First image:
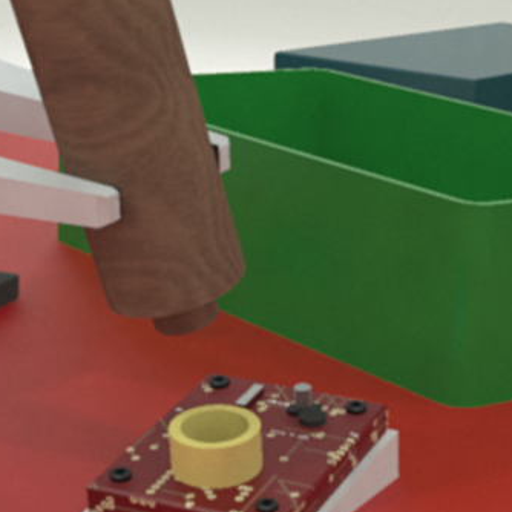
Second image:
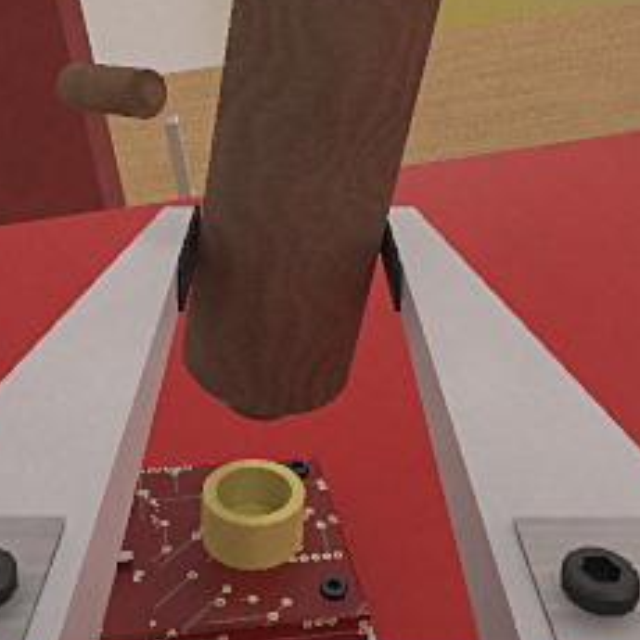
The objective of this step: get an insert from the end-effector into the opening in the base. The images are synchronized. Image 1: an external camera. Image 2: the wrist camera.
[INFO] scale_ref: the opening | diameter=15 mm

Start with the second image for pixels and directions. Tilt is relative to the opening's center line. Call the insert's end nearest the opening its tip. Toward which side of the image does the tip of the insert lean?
Left
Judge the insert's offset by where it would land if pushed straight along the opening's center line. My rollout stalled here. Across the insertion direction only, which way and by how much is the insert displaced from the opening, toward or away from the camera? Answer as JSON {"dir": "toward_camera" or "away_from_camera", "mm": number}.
{"dir": "toward_camera", "mm": 5.3}
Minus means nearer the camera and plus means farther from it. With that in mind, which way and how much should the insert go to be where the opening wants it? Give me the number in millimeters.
+5.3 mm
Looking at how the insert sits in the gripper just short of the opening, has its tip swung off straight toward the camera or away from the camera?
Its tip has swung 9.3° away from the camera.
